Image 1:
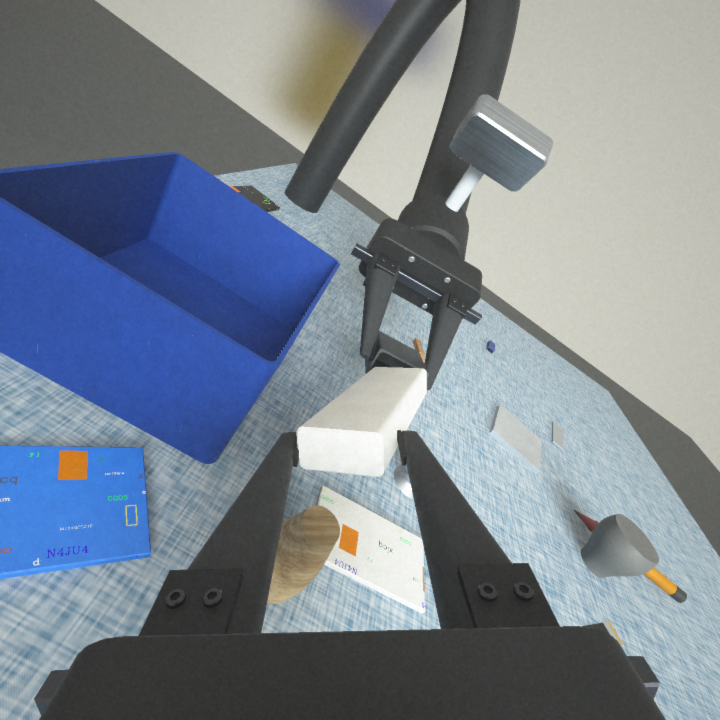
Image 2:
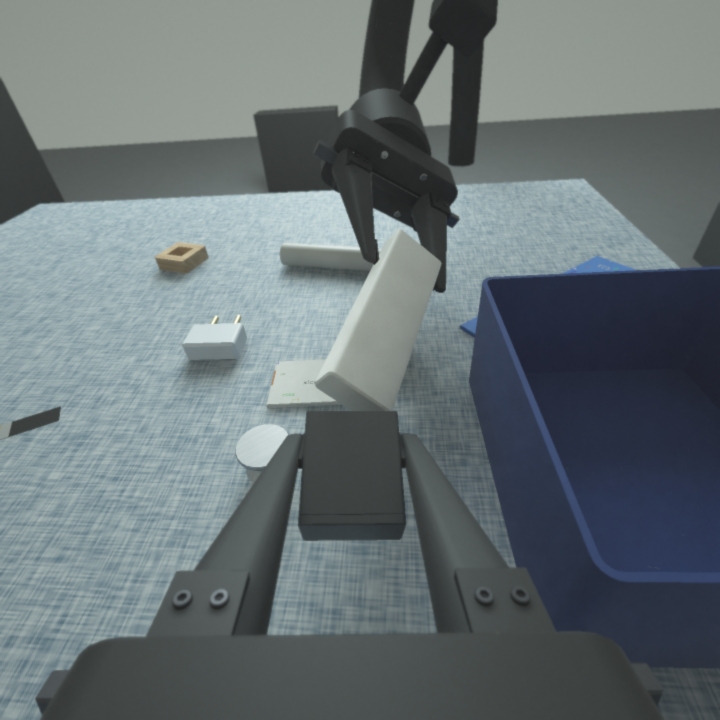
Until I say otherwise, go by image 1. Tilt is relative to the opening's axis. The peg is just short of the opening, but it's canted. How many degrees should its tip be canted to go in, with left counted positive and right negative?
+15°
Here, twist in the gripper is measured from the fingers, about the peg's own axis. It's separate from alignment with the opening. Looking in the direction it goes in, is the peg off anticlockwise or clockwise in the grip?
anticlockwise
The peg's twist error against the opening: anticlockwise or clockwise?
The twist error is anticlockwise.
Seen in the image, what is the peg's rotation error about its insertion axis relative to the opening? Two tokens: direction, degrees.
anticlockwise 32
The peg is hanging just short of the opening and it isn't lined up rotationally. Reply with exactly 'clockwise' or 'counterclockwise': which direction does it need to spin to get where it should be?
clockwise
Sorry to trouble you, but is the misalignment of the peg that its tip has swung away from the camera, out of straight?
Yes
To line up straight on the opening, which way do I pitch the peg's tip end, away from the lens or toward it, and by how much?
Toward the lens, 13°
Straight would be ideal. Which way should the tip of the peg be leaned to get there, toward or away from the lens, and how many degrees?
Toward the lens, 13°
